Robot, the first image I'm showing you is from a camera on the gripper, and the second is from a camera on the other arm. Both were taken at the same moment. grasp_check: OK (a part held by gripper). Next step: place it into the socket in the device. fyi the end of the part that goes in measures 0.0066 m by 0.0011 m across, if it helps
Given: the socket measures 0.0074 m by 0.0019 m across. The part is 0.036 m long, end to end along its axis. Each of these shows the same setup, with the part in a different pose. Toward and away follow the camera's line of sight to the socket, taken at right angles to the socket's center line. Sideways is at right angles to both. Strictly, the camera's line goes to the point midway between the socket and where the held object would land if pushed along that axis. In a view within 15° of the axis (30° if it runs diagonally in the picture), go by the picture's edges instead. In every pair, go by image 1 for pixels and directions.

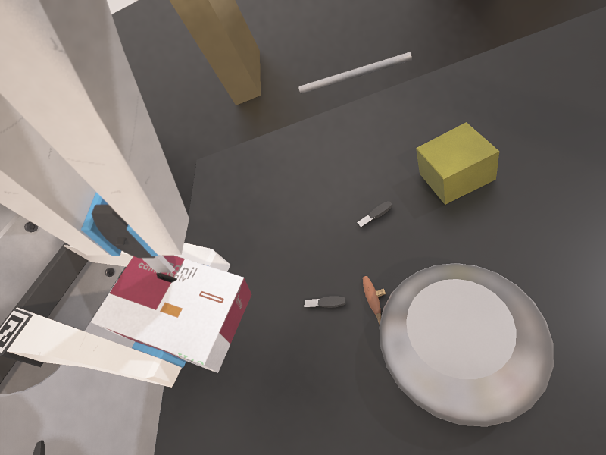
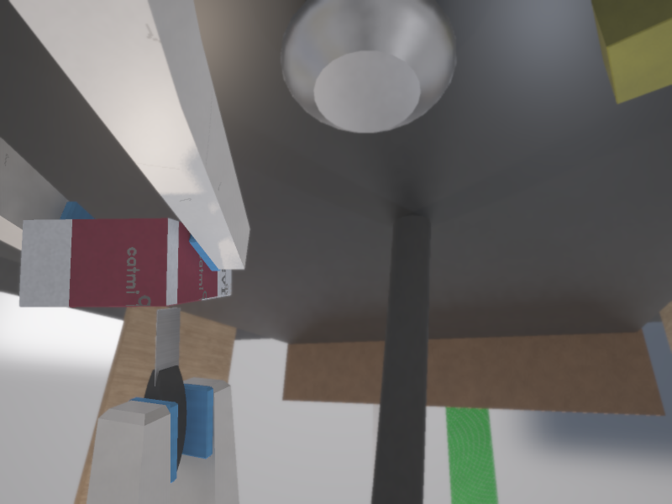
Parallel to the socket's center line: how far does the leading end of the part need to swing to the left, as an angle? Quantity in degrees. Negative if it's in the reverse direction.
0
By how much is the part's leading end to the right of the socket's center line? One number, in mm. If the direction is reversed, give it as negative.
1.1
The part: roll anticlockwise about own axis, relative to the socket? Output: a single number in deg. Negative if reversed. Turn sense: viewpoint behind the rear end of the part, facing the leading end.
18
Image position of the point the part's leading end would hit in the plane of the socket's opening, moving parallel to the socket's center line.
(166, 273)
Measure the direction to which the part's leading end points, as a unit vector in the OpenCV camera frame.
[0.03, 0.51, 0.86]

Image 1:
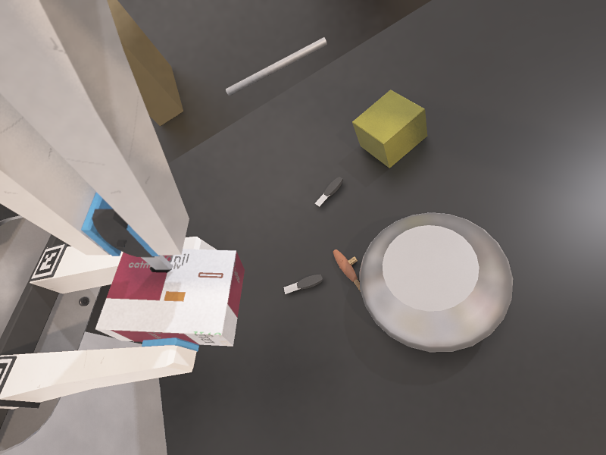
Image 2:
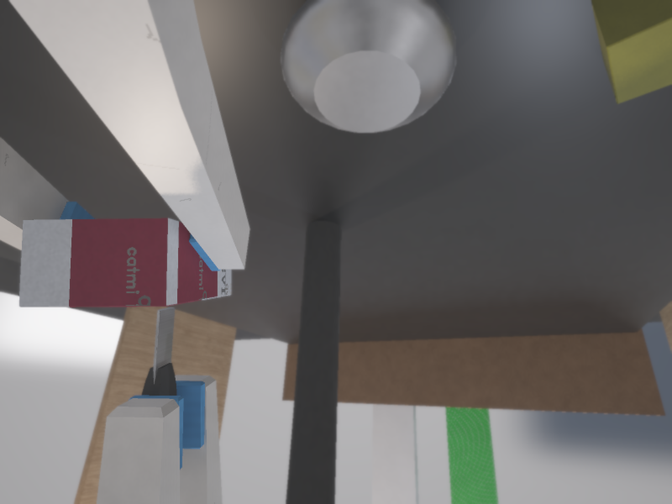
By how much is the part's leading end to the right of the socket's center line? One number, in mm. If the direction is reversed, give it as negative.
0.9
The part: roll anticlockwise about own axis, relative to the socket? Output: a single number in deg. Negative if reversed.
2
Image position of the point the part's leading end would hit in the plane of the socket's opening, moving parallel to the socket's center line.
(165, 270)
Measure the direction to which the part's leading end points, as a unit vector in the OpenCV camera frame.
[0.00, 0.45, 0.89]

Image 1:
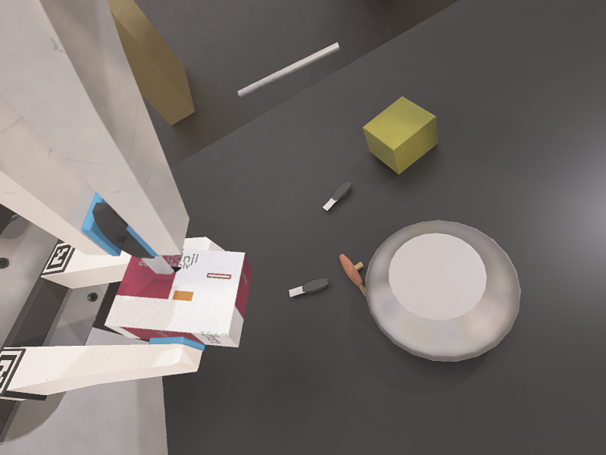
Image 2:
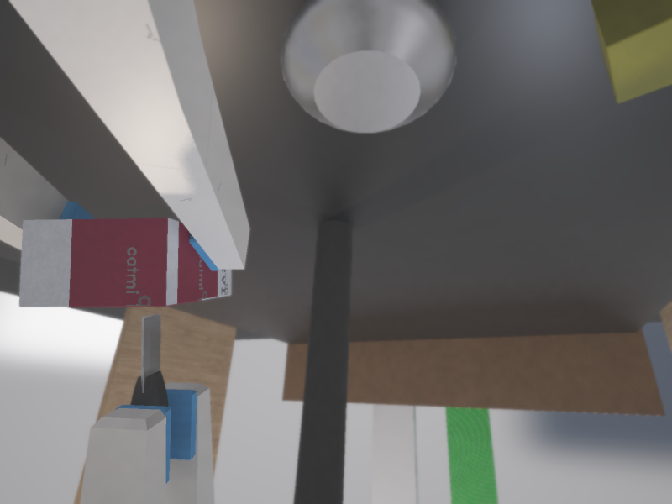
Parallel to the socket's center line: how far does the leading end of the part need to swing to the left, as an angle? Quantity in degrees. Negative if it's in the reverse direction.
0
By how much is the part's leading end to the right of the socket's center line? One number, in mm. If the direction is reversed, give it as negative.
-2.0
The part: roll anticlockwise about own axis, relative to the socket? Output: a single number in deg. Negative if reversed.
2
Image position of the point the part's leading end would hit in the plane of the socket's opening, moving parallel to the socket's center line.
(167, 276)
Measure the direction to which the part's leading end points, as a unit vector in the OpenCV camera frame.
[0.02, 0.53, 0.85]
